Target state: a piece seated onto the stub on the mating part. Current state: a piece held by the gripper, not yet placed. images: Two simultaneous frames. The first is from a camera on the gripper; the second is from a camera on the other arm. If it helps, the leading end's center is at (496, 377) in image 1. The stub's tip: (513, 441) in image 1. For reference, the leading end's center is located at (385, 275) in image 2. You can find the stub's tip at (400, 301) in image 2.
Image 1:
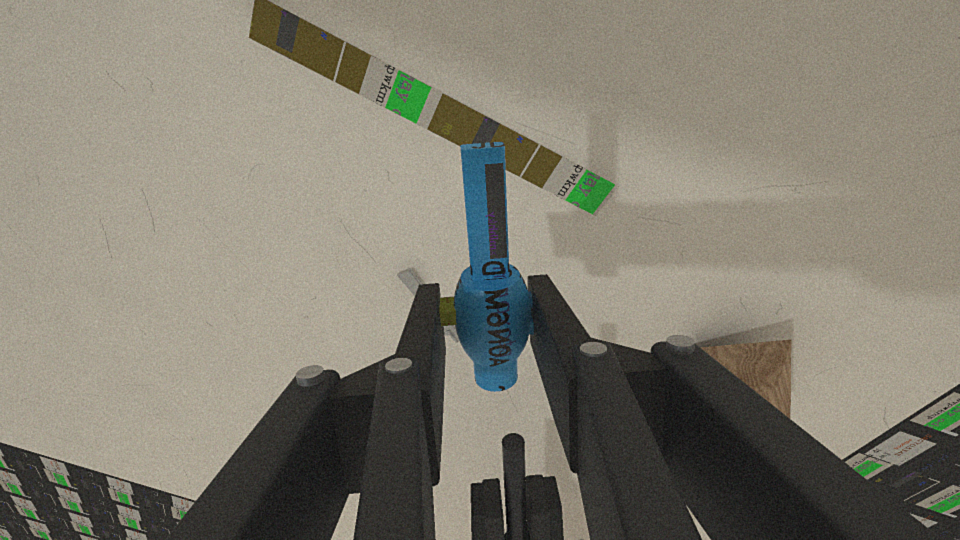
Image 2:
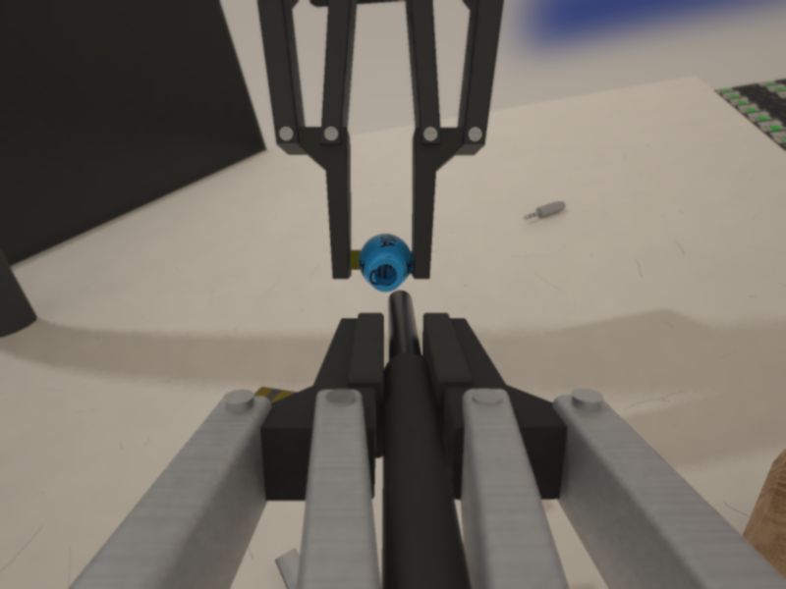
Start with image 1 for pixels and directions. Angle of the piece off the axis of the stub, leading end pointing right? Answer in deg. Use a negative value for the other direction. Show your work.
Leading end at (496, 377)
50 mm back along its center line: (486, 210)
If it were straight, that would be at (486, 210)
The difference has a component of 0.3 px left
At about 4.35 px/mm, that's 0.3 / 4.35 = 0.1 mm
Its back end leans asin(0.1 / 50) = 0° that way
Answer: 0
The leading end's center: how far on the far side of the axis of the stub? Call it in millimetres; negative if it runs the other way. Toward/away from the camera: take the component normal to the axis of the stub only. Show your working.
Image 1: leading end at (496, 377), stub at (513, 441)
Image 2: leading end at (385, 275), stub at (400, 301)
Let g be the gap along the axis, d the offset away from image 1's camera, and s the offset to the right in image 1
s ≈ -4.0 mm
In image 1 it looks 17.1 mm out along the axis: 0.67 g + 0.74 d + 0.01 s = 17.1
In image 2 it looks 9.3 mm out along the axis: 0.3 g - 0.95 d - 0.03 s = 9.3
Solving: g = 26.9 mm, d = -1.2 mm
Answer: -1.2
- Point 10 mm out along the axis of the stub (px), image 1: (512, 418)
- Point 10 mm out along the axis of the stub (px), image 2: (399, 292)
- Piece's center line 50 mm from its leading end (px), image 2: (385, 246)
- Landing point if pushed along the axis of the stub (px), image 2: (385, 298)
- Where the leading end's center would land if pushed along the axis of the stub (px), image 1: (500, 445)
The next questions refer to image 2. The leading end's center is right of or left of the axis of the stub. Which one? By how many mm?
Left, 4.0 mm
